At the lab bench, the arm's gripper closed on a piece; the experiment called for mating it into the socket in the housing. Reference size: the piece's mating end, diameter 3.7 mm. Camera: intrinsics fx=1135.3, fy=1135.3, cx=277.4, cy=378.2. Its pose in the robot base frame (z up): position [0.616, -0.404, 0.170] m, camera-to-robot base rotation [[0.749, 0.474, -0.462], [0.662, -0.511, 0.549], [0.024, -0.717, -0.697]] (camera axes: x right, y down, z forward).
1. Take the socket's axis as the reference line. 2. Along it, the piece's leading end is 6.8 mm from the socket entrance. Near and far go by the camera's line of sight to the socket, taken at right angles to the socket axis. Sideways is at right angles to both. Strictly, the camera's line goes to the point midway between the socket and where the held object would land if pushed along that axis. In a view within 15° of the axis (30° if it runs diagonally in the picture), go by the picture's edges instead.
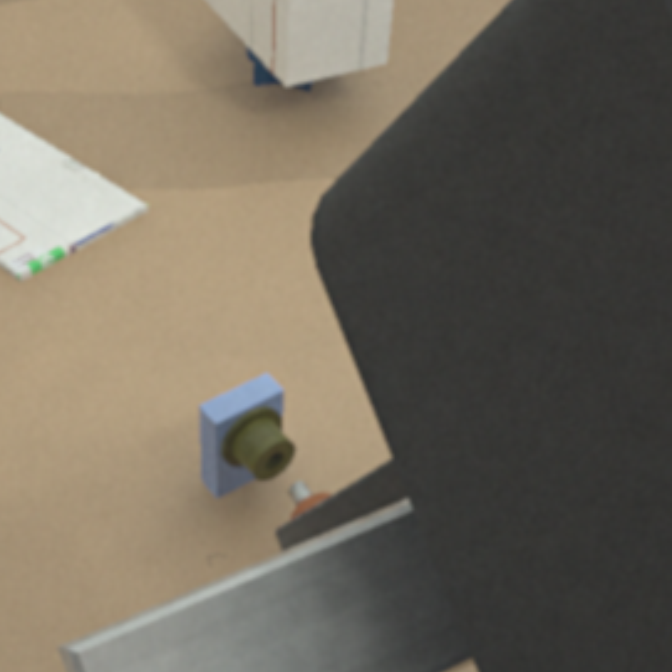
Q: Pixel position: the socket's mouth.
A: (274, 461)

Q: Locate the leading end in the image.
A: (296, 488)

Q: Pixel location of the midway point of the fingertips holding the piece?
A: (316, 528)

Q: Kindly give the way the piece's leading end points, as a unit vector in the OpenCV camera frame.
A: [-0.48, -0.63, 0.62]

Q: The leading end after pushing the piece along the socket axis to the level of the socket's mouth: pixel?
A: (274, 465)

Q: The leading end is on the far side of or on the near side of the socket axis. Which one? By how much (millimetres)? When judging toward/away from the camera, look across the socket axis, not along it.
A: Far side, 1.0 mm

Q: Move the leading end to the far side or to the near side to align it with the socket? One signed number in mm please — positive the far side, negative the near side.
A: -1.0

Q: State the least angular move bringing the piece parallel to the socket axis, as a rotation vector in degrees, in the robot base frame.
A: [0, -1, 7]

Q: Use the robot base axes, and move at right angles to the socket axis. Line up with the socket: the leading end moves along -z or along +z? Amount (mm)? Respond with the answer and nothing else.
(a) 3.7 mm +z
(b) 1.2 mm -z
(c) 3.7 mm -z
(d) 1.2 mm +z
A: d

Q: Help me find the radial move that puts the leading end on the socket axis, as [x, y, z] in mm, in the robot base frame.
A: [0.0, 0.0, 1.2]
